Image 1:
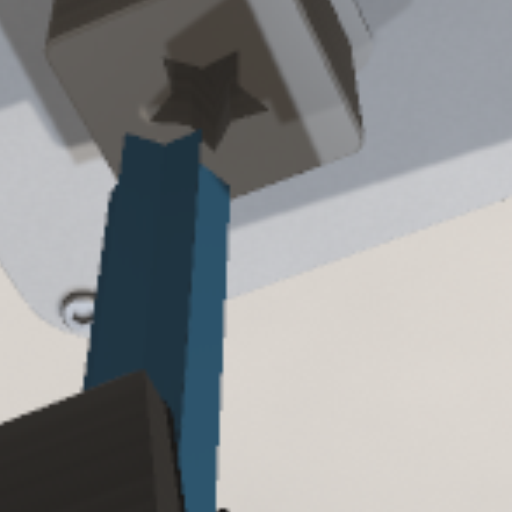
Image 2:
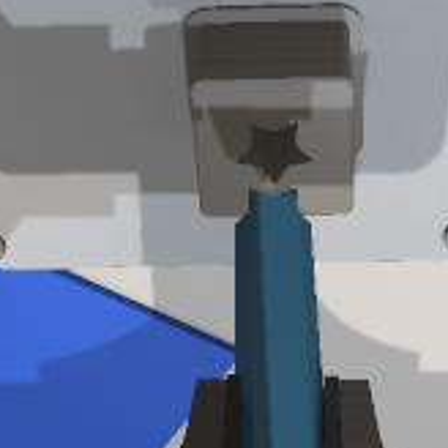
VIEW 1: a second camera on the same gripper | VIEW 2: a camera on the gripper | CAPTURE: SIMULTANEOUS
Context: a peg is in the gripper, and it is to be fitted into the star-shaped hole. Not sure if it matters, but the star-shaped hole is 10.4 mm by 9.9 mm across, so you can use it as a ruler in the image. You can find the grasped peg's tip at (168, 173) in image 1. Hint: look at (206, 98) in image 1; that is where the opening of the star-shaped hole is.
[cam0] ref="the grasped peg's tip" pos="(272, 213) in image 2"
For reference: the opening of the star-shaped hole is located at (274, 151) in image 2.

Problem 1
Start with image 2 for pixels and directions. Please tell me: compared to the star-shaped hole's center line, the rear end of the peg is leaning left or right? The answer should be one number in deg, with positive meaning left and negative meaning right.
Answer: -2
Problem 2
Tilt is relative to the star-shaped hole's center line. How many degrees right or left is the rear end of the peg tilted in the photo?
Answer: 2° right.
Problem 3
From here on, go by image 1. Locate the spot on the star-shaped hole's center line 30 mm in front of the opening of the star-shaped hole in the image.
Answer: (204, 318)
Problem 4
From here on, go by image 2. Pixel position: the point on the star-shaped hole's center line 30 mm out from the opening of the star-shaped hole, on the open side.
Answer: (269, 294)
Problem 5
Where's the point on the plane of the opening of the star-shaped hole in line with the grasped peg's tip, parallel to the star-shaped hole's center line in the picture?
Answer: (273, 172)
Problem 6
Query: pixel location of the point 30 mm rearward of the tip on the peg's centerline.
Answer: (279, 383)
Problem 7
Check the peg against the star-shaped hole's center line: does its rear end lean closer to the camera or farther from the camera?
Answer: Farther
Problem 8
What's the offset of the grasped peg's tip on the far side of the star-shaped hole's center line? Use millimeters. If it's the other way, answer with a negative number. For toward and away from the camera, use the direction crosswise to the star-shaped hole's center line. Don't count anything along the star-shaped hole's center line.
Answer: +3.3
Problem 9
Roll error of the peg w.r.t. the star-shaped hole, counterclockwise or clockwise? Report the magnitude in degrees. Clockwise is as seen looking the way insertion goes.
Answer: Clockwise, 2°
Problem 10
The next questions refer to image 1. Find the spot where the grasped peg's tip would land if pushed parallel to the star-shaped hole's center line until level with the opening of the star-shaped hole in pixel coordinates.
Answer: (170, 111)
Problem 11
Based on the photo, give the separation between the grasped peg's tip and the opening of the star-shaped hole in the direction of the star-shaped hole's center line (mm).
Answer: 9.6 mm
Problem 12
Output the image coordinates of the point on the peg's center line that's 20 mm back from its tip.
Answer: (152, 341)
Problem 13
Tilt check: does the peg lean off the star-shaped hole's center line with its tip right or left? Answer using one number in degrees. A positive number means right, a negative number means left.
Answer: +2
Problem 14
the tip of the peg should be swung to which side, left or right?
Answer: left
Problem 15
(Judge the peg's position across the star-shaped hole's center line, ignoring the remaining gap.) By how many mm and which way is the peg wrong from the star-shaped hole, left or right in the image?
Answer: 3.0 mm left
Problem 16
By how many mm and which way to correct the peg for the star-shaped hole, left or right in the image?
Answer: 3.0 mm right
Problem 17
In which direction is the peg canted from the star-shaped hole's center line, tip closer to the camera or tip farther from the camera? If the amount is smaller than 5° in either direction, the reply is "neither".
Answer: neither
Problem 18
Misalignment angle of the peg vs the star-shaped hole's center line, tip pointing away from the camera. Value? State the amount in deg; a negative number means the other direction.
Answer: -3
